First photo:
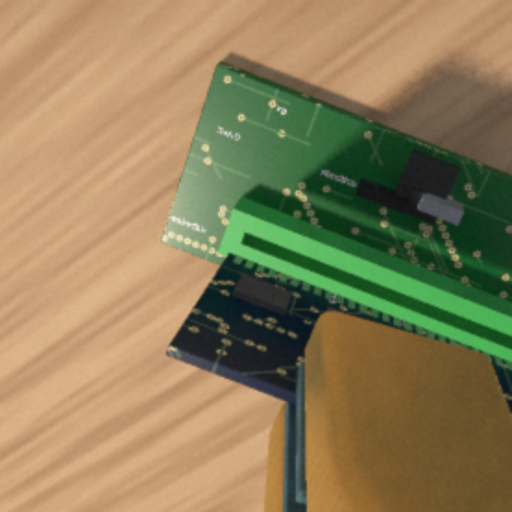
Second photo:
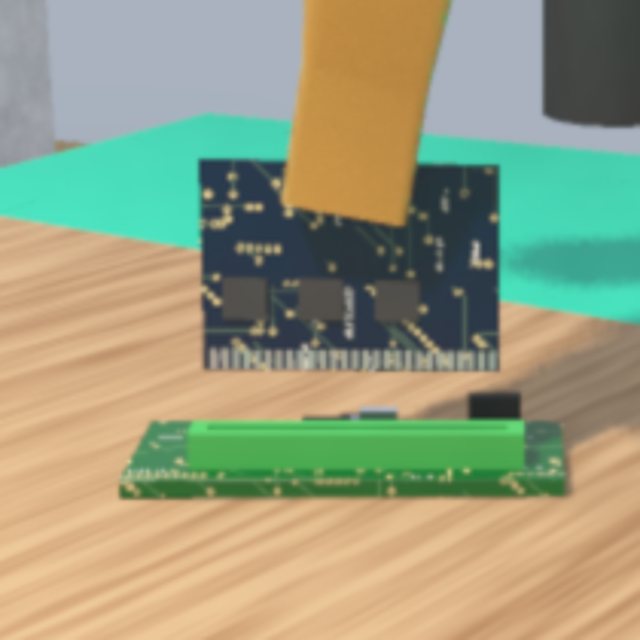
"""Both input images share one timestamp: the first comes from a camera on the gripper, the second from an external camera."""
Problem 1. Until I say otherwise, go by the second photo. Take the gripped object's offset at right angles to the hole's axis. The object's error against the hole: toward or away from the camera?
Away
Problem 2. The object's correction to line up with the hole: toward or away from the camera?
Toward
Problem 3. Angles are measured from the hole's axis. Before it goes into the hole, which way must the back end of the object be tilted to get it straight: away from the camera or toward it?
The back end must be tilted 6° toward the camera.
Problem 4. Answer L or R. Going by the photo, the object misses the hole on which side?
L
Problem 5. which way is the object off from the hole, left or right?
left
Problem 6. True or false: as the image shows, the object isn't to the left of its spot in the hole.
False
